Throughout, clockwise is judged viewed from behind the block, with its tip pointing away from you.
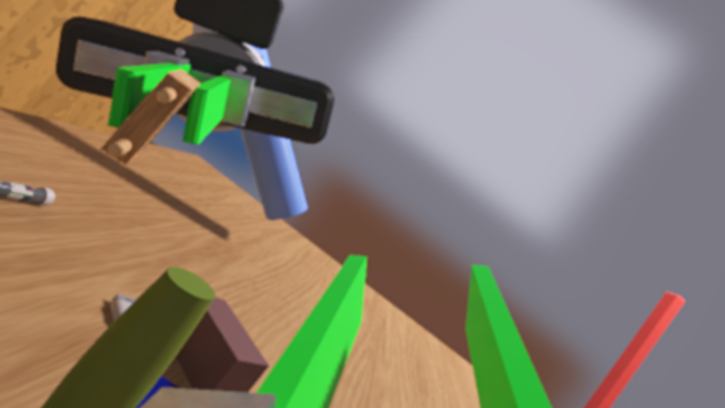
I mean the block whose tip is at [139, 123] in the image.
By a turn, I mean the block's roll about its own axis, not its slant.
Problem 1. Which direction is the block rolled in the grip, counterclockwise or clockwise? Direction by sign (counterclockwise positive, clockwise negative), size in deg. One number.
+26
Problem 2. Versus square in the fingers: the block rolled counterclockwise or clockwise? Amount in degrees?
Counterclockwise, 26 deg
